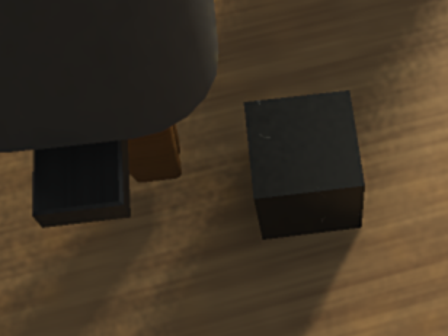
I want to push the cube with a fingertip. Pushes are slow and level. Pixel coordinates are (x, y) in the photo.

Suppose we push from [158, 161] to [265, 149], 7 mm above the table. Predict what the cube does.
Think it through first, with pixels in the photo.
In the photo, it goes mostly right.
The center of mass is at [304, 167]. Projected to the push's height, it's at [305, 178].
The push's line passes above the center of mass.
Pushing right, above the center of mass, turns it clockwise.
Answer: It slides, and turns clockwise by about 10° (seen from above).
